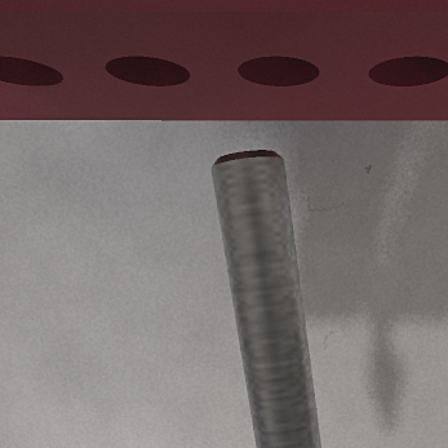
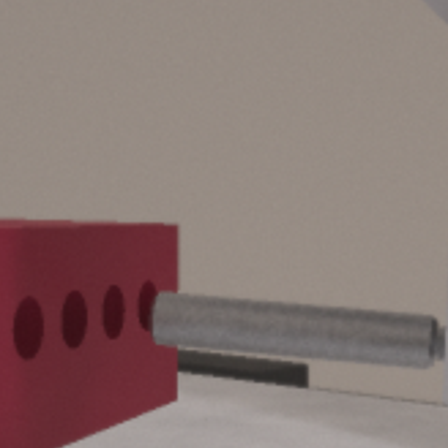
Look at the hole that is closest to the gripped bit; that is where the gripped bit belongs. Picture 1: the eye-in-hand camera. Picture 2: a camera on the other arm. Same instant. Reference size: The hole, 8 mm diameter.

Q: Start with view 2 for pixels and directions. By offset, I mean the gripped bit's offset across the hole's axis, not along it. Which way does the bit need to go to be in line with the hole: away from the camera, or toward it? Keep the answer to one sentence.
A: It needs to go away from the camera.
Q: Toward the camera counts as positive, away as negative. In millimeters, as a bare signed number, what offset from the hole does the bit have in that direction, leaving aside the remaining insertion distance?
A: 3
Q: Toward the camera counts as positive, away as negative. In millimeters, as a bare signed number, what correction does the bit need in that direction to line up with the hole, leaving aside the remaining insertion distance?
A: -3
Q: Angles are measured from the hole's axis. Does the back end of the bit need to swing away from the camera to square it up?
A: No
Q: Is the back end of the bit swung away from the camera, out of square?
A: Yes
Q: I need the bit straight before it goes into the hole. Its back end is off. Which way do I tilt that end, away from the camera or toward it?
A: Toward the camera.
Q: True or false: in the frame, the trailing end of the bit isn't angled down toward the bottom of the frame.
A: False
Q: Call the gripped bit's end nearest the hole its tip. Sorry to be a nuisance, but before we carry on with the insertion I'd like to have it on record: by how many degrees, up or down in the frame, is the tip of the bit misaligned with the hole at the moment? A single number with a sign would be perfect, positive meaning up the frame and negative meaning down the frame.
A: +2°
